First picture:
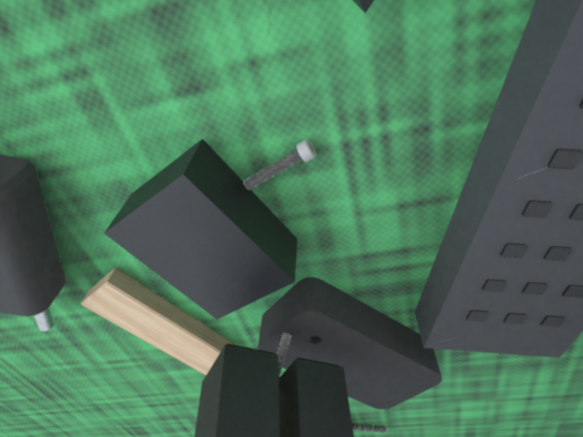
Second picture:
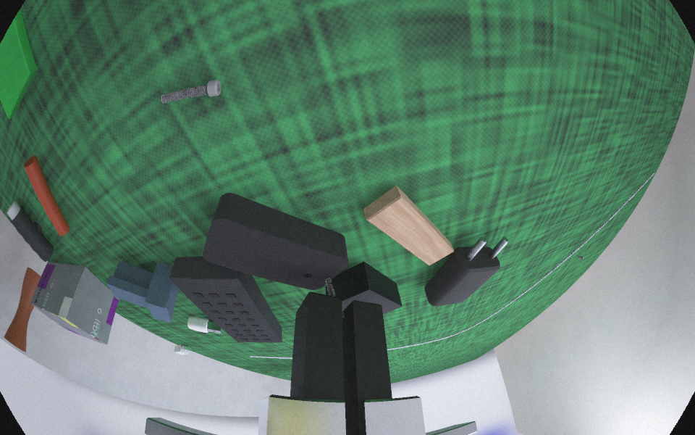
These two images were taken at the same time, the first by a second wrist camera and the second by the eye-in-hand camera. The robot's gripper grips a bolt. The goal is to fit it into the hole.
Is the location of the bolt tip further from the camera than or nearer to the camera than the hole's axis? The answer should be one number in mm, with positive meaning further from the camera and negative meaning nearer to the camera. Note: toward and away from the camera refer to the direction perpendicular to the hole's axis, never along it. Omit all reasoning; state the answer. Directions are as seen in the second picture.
2.1
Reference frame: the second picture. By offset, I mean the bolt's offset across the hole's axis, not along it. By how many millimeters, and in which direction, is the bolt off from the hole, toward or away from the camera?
2.1 mm away from the camera
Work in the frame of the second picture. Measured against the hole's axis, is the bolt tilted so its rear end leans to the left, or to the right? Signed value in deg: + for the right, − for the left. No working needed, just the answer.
11
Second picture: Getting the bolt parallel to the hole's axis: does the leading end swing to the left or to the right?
right
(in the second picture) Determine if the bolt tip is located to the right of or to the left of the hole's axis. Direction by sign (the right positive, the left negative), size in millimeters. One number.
8.8
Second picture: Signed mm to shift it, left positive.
8.8 mm
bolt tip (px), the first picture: (286, 336)
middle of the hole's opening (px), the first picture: (315, 340)
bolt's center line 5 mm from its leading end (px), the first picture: (282, 349)
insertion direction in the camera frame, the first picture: [0.06, -0.62, 0.79]
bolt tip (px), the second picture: (327, 279)
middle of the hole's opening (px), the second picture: (307, 276)
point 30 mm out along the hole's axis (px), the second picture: (311, 341)
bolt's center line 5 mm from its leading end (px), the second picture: (330, 289)
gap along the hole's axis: 0.9 mm
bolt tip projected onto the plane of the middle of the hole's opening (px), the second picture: (327, 277)
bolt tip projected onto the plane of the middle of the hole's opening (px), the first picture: (287, 333)
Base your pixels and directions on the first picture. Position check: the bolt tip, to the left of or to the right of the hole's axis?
left
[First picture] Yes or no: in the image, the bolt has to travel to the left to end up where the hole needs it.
No
